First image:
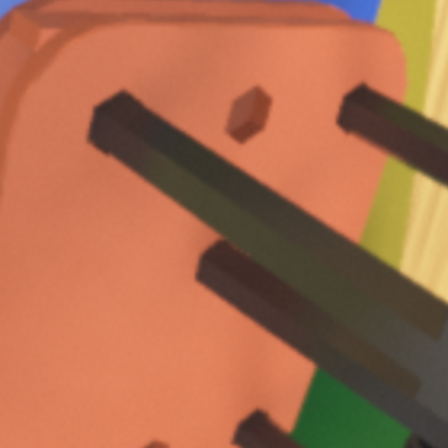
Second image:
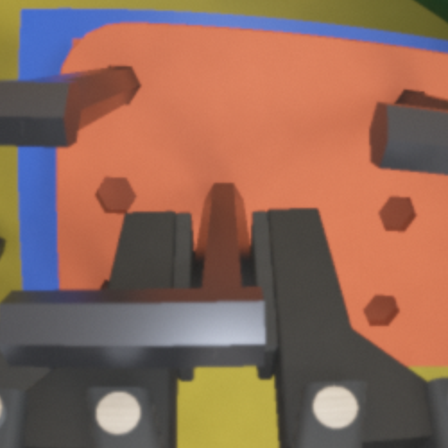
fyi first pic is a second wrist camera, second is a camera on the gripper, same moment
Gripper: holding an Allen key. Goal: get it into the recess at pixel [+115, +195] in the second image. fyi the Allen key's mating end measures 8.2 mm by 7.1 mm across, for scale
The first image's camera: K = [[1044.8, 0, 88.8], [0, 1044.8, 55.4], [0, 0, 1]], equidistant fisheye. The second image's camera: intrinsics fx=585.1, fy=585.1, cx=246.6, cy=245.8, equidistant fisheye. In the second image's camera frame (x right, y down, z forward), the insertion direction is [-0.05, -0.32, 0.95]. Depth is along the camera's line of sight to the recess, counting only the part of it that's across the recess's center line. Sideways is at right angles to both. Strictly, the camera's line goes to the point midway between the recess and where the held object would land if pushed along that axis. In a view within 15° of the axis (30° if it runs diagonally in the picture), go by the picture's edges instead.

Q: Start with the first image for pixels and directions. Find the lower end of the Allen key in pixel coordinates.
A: (212, 260)
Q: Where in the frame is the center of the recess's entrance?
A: (249, 115)
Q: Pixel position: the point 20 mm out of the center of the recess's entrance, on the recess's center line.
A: (354, 177)
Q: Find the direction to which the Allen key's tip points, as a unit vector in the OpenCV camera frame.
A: [-0.60, -0.34, 0.73]
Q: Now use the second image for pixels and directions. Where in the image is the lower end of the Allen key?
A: (223, 199)
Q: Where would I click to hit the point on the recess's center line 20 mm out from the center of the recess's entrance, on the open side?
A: (96, 222)
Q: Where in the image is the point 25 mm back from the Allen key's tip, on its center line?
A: (223, 229)
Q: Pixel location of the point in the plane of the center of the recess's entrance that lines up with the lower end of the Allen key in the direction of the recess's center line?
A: (223, 199)
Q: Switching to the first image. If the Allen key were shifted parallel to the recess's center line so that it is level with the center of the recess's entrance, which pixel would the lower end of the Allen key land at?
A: (211, 259)
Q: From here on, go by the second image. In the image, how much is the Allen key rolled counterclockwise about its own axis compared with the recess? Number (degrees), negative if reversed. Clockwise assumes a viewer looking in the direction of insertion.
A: 5
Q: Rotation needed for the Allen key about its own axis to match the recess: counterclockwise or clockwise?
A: Clockwise
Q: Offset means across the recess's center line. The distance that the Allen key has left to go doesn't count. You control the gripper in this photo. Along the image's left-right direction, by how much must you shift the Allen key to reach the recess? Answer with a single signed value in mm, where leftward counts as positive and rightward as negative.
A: +22.9 mm
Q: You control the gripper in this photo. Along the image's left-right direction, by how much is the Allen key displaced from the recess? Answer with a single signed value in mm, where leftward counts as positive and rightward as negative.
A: -22.9 mm
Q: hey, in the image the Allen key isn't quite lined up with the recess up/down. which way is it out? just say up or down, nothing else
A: down
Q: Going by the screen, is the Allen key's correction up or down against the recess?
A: The correction is up on the screen.
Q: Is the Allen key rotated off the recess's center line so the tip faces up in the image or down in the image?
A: Down
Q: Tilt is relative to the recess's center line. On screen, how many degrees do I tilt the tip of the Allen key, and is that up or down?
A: 3°, up
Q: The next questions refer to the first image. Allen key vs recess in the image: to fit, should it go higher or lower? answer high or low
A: high
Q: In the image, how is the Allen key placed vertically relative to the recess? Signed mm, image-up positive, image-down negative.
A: -19.9 mm
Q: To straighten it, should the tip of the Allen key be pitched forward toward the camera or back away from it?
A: The tip should be pitched back away from the camera.
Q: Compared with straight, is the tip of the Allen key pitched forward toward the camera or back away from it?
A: The tip is pitched forward toward the camera.
